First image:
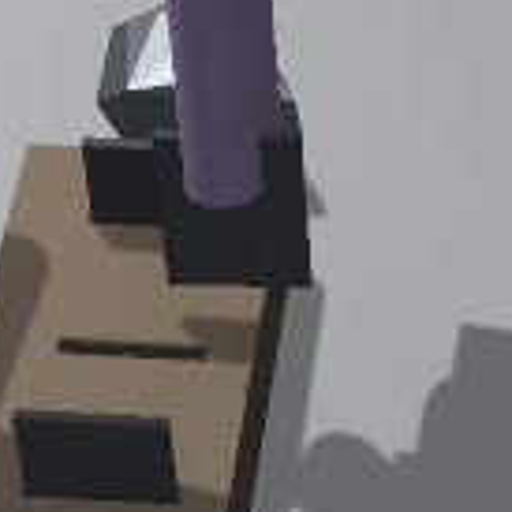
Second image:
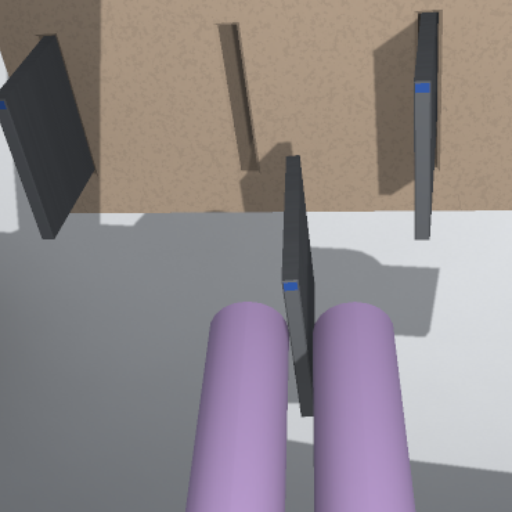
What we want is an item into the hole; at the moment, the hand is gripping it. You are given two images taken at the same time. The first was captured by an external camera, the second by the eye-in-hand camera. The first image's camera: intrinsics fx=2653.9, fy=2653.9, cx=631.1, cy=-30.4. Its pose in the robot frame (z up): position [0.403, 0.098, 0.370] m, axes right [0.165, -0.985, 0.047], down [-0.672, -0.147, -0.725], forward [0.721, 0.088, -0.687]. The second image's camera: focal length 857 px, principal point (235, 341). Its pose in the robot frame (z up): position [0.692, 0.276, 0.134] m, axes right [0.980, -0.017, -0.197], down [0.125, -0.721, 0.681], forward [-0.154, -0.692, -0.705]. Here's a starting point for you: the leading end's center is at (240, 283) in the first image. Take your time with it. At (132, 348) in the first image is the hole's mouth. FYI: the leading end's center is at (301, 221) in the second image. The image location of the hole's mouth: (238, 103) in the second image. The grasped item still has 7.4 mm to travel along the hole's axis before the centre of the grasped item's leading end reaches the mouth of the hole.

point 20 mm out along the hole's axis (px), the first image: (122, 271)
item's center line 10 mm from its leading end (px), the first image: (236, 238)
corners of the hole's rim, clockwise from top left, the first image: (60, 337), (208, 346), (205, 359), (57, 351)
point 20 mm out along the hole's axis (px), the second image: (210, 173)
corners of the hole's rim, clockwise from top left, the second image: (217, 26), (236, 25), (257, 172), (240, 172)
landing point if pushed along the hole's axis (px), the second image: (307, 195)
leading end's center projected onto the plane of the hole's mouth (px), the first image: (242, 311)
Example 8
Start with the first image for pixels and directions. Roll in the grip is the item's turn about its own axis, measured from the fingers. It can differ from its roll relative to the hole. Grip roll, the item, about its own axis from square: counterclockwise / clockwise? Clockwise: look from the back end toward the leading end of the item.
counterclockwise
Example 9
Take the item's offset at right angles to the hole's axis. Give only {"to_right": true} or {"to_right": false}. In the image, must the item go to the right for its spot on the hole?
{"to_right": false}
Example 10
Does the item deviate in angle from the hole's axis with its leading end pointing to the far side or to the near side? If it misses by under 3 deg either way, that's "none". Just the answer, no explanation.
near side
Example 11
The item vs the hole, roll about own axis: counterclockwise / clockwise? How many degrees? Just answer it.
0.7 deg counterclockwise
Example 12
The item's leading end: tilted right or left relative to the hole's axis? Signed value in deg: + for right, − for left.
0.2
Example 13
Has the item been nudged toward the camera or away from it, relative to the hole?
Away from it
